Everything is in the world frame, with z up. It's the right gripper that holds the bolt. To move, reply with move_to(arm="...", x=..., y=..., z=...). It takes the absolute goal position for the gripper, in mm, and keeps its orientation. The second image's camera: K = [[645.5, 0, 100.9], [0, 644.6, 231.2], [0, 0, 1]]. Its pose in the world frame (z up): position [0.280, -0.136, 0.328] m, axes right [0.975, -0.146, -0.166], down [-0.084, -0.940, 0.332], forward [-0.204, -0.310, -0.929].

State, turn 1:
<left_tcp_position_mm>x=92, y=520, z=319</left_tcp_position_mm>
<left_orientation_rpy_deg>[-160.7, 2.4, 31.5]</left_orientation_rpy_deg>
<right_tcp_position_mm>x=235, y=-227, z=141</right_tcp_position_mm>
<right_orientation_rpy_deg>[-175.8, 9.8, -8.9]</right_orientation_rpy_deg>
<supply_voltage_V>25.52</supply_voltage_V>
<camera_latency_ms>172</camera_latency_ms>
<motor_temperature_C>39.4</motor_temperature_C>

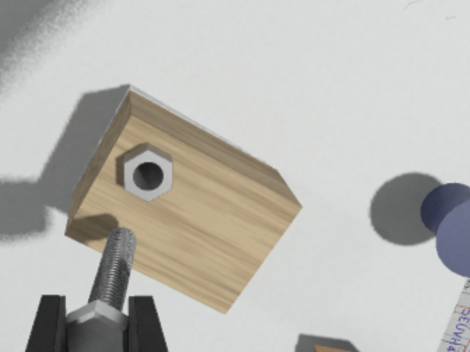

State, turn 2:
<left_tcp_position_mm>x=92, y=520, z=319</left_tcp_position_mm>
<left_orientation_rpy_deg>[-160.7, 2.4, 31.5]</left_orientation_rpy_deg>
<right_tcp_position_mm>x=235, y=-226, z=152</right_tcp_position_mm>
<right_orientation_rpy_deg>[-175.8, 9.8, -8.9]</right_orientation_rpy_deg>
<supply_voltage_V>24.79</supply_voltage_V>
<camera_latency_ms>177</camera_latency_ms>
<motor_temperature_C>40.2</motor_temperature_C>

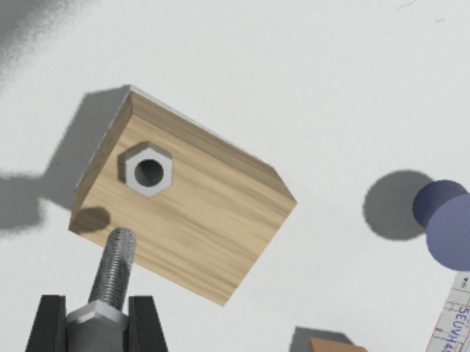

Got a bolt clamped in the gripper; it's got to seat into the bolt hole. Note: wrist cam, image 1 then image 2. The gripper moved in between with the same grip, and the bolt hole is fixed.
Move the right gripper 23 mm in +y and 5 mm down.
move_to(arm="right", x=235, y=-203, z=147)
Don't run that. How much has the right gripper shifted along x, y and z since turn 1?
x=0, y=1, z=11
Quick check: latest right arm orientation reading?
[-175.8, 9.8, -8.9]
